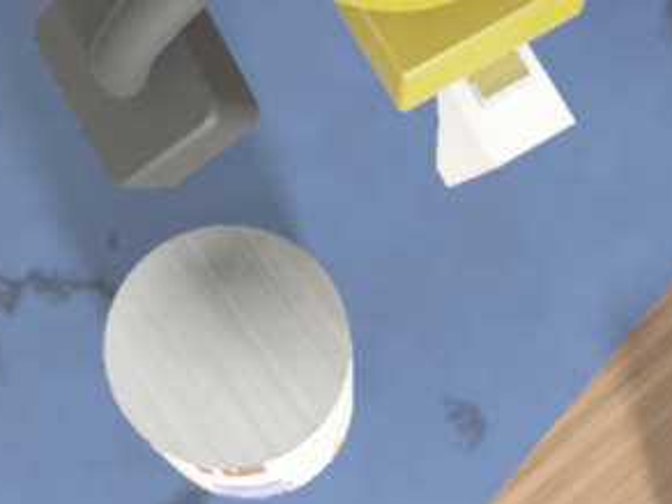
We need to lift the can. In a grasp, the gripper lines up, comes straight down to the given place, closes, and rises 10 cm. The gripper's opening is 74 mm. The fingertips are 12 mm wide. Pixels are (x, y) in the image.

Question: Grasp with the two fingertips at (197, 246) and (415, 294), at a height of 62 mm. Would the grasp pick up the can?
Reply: No
